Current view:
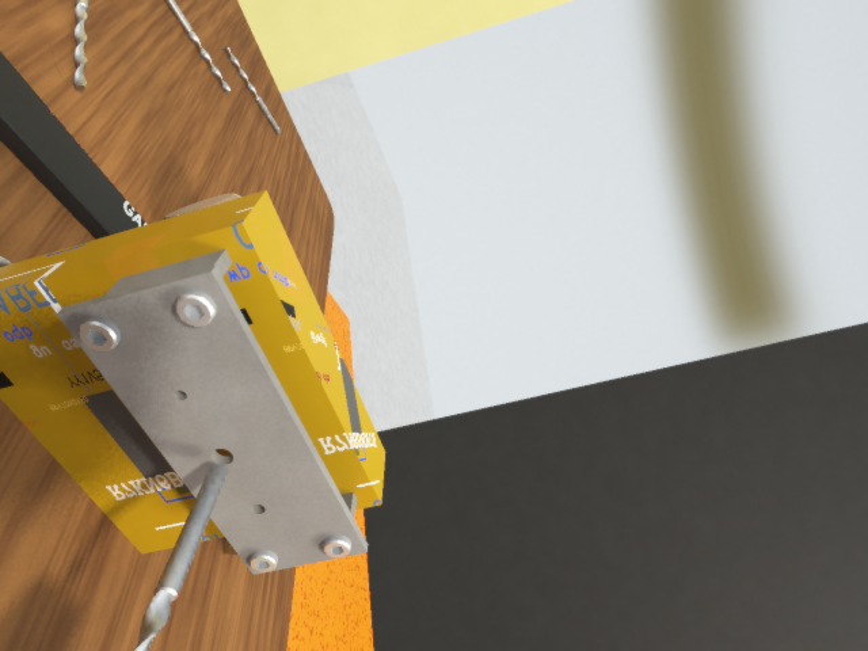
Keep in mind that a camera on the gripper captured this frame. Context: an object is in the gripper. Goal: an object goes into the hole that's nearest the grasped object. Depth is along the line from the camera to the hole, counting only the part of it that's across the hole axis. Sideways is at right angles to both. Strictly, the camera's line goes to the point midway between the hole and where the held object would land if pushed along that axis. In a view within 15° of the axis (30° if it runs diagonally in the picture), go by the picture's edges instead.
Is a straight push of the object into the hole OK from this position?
Yes. It's lined up and straight, so guide it straight in.
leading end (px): x=219, y=469
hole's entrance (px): x=222, y=456
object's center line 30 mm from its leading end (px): x=159, y=608
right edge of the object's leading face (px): x=228, y=471
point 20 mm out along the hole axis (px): x=188, y=538
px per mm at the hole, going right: 4.9
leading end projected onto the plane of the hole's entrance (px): x=224, y=456
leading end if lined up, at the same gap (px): x=217, y=469
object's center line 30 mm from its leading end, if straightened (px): x=161, y=610
